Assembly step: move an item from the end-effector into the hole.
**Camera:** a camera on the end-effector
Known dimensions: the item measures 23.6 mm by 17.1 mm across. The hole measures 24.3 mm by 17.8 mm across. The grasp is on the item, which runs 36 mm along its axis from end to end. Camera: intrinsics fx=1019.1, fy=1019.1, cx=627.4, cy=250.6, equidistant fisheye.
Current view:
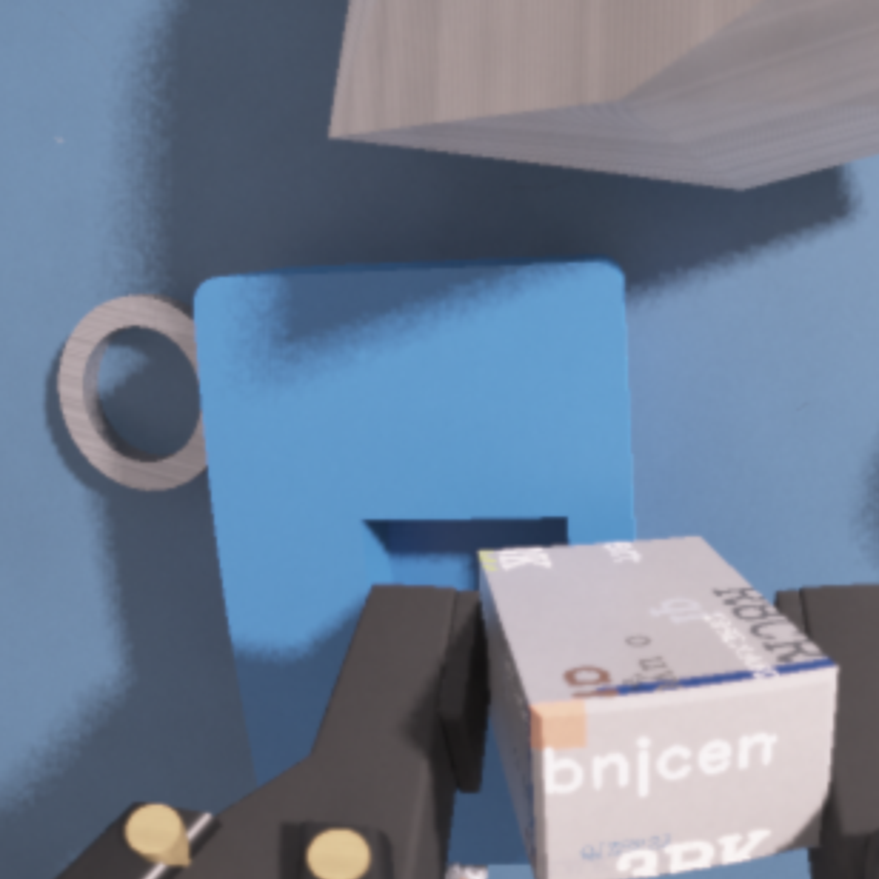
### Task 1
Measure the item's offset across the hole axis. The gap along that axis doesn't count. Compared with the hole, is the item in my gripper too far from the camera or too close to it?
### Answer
It's too close to the camera.

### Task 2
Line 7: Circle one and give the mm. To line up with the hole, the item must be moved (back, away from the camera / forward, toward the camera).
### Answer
Back, away from the camera, 4.4 mm

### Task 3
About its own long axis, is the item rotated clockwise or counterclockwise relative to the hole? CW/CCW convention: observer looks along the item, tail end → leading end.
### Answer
Clockwise
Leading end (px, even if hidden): [590, 616]
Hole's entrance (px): [468, 590]
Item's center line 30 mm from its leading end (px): [667, 750]
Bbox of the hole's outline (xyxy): [360, 516, 576, 656]
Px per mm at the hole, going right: 8.5
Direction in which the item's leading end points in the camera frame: [-0.24, -0.03, 0.97]
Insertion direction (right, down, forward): [0.00, -0.03, 1.00]
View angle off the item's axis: 25 degrees
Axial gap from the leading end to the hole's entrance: 9.0 mm
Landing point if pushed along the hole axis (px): [593, 587]
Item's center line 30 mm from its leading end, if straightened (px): [577, 754]
